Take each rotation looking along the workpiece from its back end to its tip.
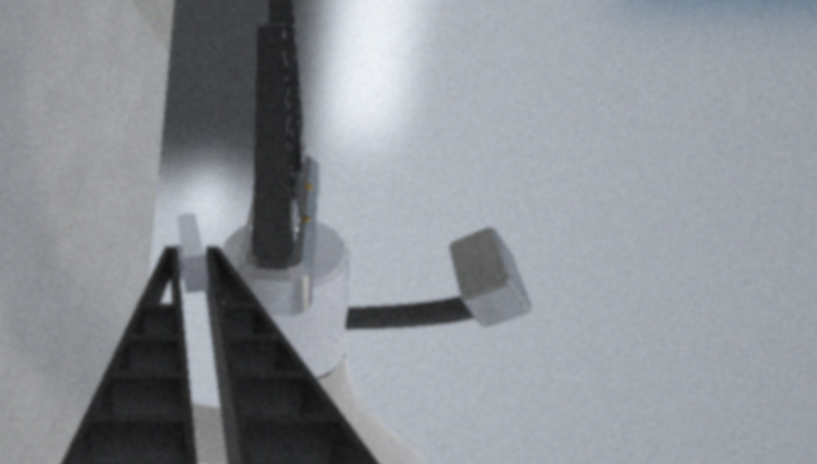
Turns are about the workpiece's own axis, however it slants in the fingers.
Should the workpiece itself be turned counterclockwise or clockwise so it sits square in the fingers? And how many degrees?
clockwise, 7°
